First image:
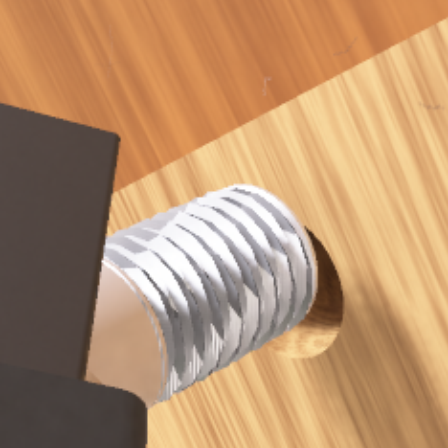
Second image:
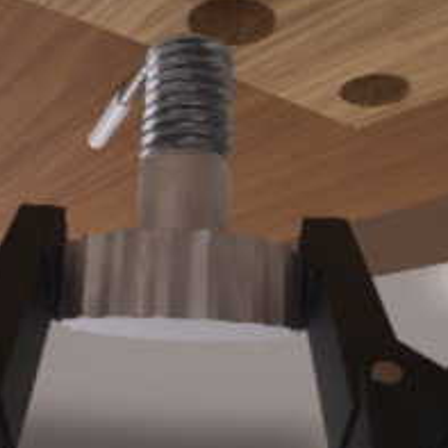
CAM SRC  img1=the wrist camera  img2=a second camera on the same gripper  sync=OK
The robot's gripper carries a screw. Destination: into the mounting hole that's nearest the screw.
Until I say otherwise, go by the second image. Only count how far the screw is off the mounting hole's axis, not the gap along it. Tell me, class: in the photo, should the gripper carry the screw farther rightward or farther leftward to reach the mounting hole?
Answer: It should carry it farther rightward.

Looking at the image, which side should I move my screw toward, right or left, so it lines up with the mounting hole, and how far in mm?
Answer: Right, 9.2 mm

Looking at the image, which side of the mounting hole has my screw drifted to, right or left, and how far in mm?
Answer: Left, 9.2 mm
